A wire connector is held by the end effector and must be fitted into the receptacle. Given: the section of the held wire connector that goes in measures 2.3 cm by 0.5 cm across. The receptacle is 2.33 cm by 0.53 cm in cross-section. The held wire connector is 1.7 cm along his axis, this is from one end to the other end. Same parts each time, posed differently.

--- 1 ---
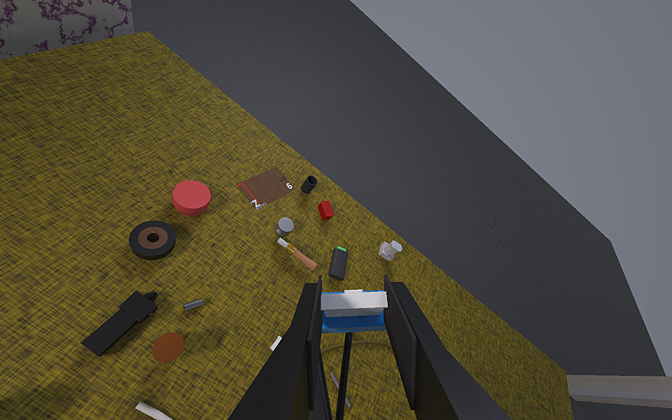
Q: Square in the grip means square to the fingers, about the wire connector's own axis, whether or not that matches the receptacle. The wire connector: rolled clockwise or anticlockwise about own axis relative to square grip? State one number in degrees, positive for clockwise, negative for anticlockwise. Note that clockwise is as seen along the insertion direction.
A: -2

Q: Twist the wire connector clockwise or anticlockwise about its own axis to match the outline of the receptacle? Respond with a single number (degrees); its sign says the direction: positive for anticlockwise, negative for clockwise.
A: 0

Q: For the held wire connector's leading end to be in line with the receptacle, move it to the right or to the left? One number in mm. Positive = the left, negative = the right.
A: 0.0

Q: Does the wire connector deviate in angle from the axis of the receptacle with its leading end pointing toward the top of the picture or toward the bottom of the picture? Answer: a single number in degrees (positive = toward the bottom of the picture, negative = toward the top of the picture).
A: 0

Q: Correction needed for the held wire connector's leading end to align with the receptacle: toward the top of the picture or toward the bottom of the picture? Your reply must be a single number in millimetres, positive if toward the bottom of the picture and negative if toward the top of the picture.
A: -0.1
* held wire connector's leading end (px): [352, 309]
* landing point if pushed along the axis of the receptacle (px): [352, 309]

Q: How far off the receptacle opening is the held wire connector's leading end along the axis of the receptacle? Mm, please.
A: Unclear when looking along the axis: probably 0 to 10 mm. A look from the side would help.

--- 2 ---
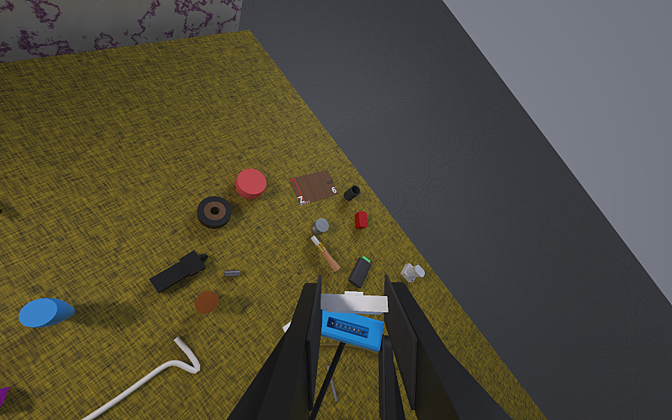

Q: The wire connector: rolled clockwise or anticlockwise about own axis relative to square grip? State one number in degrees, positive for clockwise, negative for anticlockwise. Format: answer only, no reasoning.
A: 3

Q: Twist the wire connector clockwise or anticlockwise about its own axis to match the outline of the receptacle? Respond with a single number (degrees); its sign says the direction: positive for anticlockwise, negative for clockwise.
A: -12

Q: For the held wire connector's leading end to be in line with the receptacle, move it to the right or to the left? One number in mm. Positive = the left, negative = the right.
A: 1.7

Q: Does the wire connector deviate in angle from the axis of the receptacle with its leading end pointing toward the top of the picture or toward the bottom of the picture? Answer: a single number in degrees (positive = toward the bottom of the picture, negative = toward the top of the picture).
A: -6

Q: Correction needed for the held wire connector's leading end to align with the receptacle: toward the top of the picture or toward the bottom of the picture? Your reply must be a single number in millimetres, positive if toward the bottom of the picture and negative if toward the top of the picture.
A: 2.8
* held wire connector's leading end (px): [353, 307]
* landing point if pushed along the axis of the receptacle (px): [350, 321]

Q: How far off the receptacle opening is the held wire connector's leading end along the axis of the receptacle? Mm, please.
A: Unclear when looking along the axis: probably 37 to 53 mm. A look from the side would help.

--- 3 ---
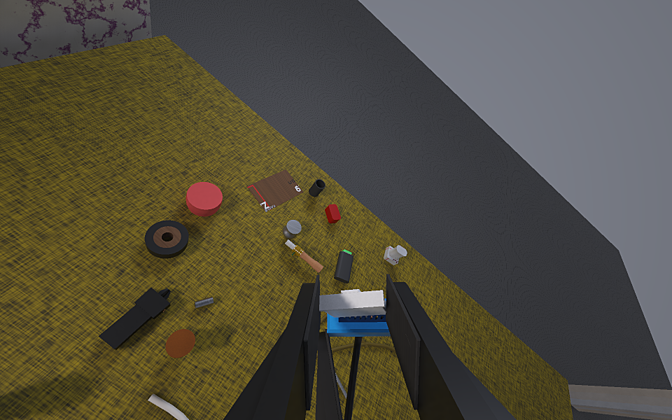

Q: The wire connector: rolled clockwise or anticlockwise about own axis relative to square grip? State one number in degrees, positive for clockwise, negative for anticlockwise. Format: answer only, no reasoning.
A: 0

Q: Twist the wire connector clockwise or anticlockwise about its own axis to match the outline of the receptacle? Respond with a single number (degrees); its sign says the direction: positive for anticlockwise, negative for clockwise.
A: 0

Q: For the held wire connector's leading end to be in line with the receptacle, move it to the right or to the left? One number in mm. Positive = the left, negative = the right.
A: -2.4

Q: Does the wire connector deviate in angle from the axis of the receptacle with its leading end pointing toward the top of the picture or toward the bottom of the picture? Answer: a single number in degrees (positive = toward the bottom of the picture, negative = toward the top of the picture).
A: 0

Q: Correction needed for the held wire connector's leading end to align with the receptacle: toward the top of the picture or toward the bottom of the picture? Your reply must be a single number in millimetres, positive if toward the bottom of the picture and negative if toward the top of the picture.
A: 0.5
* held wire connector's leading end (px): [359, 309]
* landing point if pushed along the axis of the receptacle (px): [358, 314]

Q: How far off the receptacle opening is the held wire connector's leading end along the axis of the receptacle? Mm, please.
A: Unclear when looking along the axis: probably 8 to 22 mm. A look from the side would help.

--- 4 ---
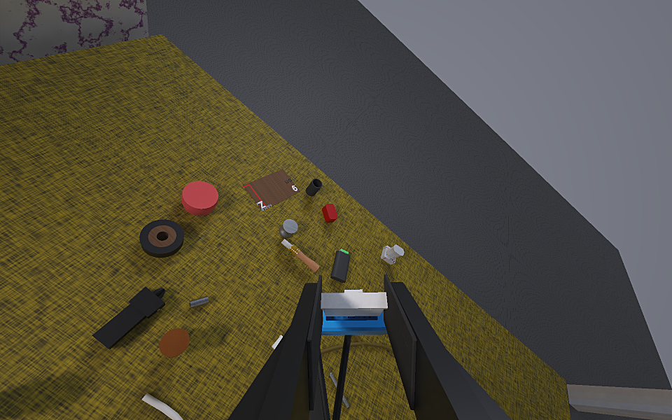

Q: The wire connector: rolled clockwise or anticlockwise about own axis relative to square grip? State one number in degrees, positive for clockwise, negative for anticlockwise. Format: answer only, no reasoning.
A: 0

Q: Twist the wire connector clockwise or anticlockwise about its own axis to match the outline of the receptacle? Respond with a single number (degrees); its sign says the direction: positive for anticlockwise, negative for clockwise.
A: 0

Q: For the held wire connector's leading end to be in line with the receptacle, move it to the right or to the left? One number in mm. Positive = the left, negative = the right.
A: 0.0

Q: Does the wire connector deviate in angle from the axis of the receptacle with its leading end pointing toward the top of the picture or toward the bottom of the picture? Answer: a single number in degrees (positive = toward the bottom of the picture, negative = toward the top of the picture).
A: 0

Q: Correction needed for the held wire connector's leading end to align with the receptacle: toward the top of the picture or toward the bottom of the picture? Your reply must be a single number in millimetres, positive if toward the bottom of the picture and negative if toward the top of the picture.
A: 0.0
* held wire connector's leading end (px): [352, 310]
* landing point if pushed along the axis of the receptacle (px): [351, 314]

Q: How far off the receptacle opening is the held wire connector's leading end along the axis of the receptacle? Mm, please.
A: Unclear when looking along the axis: probably 6 to 20 mm. A look from the side would help.

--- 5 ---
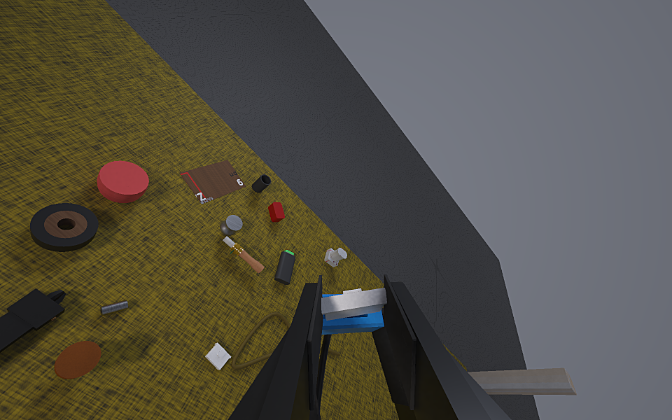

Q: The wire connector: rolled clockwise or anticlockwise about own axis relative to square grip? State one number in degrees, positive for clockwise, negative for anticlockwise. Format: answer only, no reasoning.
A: -8

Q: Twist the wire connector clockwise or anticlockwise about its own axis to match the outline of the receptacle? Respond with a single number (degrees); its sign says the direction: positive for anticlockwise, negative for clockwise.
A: -4

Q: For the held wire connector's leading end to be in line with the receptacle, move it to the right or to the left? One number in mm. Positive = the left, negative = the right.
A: 2.9

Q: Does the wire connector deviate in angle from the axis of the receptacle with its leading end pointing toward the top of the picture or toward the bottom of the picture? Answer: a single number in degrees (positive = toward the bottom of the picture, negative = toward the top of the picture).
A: -1

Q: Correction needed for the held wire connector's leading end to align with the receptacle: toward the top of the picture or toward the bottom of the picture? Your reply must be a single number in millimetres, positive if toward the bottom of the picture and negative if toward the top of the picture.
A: -0.4
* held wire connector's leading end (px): [352, 310]
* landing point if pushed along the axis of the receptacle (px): [348, 312]
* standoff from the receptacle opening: 5.7 mm

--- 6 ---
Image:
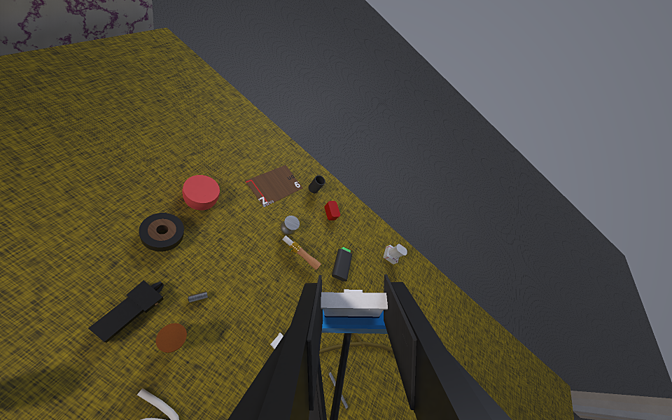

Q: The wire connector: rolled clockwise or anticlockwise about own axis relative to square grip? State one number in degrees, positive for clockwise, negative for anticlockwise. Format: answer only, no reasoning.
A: 1

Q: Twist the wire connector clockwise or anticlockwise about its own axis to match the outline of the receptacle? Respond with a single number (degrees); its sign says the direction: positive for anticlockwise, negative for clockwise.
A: 0

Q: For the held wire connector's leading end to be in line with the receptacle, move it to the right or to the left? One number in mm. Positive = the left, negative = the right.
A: 0.0

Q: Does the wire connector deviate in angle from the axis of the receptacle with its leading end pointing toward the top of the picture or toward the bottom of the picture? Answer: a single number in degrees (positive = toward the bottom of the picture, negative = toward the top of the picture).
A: 0

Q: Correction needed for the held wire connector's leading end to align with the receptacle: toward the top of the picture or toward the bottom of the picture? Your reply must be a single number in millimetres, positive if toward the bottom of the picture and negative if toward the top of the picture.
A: 0.1
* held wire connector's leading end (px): [351, 310]
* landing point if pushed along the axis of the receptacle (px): [351, 310]

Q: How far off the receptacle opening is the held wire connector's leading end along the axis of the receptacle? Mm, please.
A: Unclear when looking along the axis: probably 0 to 11 mm. A look from the side would help.

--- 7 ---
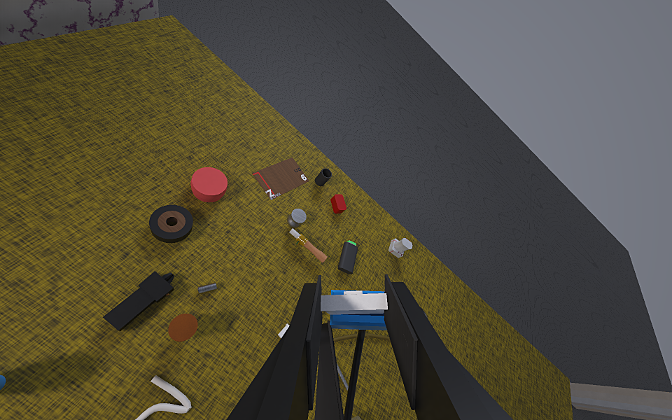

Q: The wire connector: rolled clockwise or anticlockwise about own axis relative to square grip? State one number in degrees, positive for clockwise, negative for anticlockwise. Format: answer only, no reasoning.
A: 0

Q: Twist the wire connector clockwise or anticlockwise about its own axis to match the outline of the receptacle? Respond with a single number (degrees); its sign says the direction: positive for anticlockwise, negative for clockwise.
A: -2

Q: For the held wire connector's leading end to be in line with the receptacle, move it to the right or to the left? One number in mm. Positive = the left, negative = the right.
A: -5.7

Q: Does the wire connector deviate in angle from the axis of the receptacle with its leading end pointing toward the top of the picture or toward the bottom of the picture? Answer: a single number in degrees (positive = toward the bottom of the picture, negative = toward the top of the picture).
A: -3

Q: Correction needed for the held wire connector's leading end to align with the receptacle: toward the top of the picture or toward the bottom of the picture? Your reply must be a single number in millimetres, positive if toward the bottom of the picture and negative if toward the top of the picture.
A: 0.0
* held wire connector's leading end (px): [356, 307]
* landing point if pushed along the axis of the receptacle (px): [355, 309]

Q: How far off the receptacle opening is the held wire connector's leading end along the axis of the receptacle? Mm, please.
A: Unclear when looking along the axis: probably 0 to 13 mm. A look from the side would help.

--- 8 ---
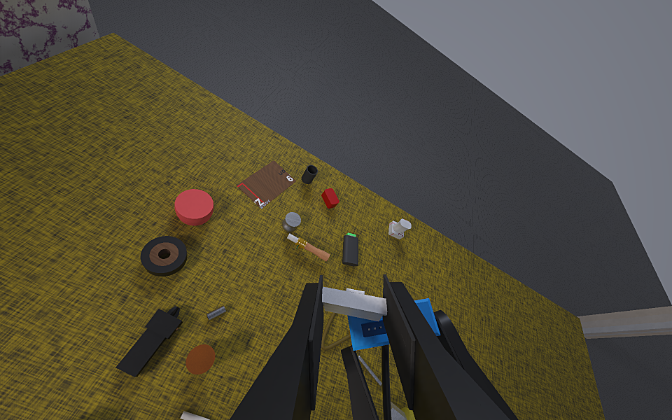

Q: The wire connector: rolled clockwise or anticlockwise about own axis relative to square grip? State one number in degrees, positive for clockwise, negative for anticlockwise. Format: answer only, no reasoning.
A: 11

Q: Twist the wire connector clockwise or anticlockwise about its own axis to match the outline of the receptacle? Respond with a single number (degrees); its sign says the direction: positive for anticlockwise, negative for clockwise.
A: 20

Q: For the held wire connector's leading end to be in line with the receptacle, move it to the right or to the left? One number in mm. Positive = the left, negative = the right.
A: -15.3

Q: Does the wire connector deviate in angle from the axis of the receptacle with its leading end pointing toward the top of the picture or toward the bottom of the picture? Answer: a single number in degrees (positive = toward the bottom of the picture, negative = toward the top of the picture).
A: 6

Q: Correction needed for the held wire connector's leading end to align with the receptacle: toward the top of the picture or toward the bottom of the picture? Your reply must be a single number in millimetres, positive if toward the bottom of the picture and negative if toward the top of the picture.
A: 6.0
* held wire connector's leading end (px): [352, 310]
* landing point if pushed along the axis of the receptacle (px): [352, 310]

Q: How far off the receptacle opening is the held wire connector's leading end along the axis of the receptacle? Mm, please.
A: Unclear when looking along the axis: probably 0 to 12 mm. A look from the side would help.
